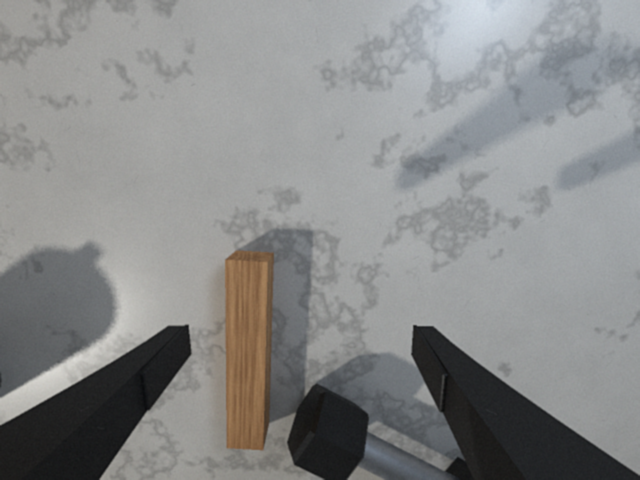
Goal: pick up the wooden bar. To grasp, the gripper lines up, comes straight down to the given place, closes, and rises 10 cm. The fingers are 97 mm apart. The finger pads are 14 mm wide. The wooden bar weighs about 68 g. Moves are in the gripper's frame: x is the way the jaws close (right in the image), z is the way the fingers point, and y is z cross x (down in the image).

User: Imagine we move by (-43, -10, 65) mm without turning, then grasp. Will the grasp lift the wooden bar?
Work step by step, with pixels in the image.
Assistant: Open fingertips: (167, 270) and (316, 270)
Their height above the table: 33 mm
Way in: clear.
Between the pads: nothing. They close 7 mm short of it.
Answer: No.

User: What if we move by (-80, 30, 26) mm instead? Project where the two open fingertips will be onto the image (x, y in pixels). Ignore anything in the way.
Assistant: (71, 362) and (247, 363)

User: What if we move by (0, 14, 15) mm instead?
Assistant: (207, 347) and (401, 348)
